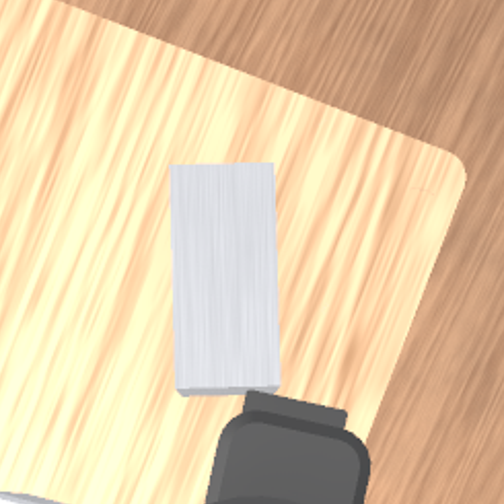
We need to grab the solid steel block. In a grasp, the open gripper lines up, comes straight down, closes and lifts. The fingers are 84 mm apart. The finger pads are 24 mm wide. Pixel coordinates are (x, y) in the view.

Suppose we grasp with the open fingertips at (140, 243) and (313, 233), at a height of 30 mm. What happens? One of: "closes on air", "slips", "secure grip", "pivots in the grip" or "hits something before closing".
pivots in the grip
